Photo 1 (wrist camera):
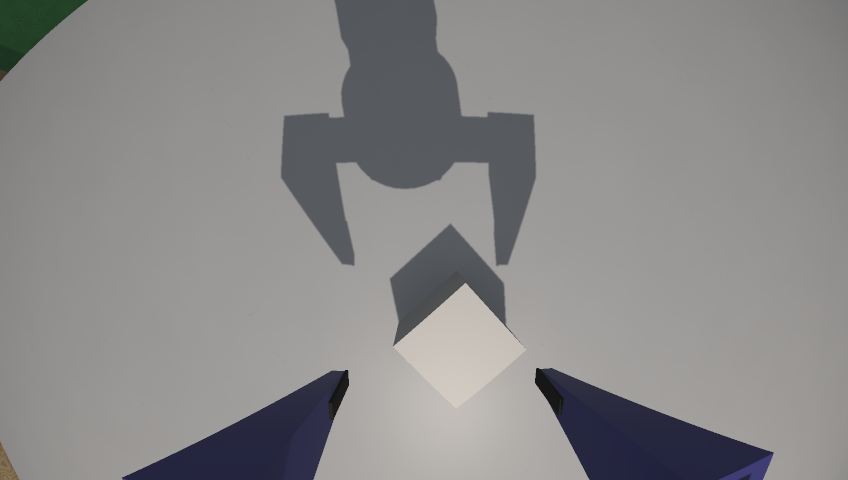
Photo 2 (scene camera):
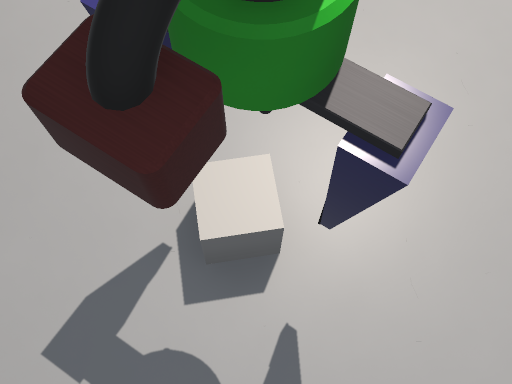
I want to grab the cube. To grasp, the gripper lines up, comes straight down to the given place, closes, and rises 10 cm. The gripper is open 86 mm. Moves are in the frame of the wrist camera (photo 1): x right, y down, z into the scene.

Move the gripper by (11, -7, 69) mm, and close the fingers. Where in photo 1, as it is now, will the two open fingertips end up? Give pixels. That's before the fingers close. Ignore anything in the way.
(386, 329) and (521, 327)

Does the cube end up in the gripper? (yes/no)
yes

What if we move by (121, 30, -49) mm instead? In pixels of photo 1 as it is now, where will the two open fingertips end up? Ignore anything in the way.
(641, 472) and (769, 425)

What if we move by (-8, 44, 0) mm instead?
(338, 456) and (511, 455)

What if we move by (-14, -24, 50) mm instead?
(341, 307) and (489, 308)

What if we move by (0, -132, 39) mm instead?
(362, 116) and (515, 118)

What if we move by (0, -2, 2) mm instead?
(349, 372) and (534, 370)

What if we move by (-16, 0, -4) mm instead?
(312, 378) and (502, 380)

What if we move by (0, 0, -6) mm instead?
(346, 382) and (539, 380)

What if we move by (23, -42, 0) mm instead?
(397, 289) and (585, 286)
